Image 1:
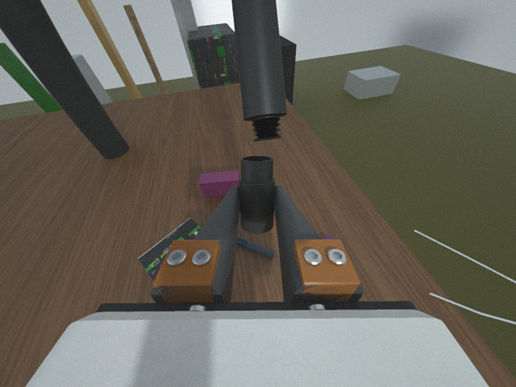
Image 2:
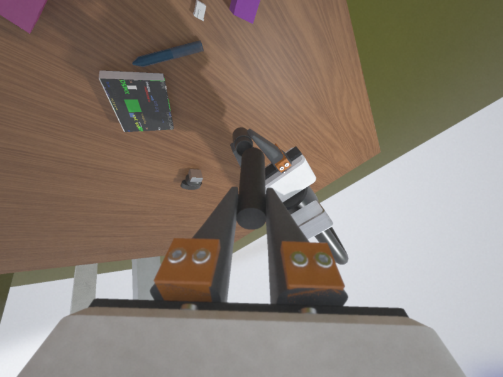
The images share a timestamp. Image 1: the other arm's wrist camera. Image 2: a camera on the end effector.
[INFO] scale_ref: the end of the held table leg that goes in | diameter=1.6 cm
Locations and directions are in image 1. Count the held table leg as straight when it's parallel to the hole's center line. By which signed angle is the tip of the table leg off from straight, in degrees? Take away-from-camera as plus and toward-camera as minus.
-5°
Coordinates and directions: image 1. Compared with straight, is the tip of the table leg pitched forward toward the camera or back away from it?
The tip is pitched forward toward the camera.
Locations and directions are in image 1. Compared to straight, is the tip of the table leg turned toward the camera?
Yes
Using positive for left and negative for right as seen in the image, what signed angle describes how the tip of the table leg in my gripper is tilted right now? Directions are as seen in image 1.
-7°
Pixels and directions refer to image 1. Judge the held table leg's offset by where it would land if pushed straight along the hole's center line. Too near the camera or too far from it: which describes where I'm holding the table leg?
Too near the camera.
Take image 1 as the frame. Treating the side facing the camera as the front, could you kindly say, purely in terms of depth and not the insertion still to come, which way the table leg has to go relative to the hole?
Toward the back
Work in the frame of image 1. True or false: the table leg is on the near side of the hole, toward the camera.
True
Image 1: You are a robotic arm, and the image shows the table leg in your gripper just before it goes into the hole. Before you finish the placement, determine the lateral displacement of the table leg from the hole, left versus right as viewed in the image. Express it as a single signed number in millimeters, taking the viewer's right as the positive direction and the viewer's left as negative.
+6.0 mm
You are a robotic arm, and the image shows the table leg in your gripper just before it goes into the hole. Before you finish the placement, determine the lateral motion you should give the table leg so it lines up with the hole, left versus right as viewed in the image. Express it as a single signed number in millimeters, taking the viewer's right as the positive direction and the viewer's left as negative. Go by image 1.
-6.0 mm
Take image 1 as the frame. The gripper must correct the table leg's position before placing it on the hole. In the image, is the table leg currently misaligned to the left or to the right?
To the right
